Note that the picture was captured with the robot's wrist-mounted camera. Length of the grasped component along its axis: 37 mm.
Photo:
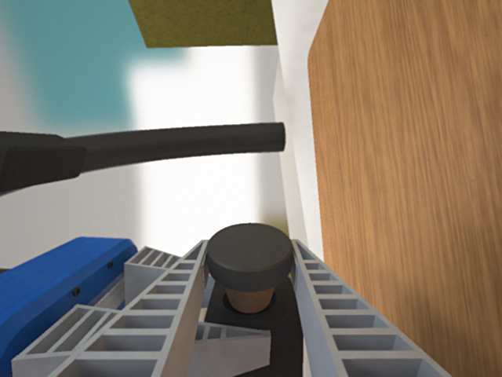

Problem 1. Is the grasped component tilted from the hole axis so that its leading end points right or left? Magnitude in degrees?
1° left
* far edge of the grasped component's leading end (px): [249, 281]
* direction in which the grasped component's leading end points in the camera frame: [0.00, 0.93, 0.36]
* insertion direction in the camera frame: [0.02, 0.99, 0.13]
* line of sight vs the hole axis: 59°
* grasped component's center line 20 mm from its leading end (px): [249, 268]

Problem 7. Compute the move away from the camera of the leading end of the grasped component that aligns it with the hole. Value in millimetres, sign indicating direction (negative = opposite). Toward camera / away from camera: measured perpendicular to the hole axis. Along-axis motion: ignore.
6.0

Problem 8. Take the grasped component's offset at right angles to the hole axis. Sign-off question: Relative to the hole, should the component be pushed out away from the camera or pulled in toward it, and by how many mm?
Out away from the camera, 6.0 mm
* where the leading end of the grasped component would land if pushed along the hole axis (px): [249, 303]
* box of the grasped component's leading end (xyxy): [228, 281, 270, 312]
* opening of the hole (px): [249, 297]
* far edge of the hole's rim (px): [249, 283]
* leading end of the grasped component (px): [249, 296]

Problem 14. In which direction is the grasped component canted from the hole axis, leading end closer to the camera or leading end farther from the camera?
farther

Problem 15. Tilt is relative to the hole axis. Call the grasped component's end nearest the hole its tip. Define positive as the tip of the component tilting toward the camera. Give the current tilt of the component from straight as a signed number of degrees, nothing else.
-13
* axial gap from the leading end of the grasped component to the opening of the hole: 4.6 mm
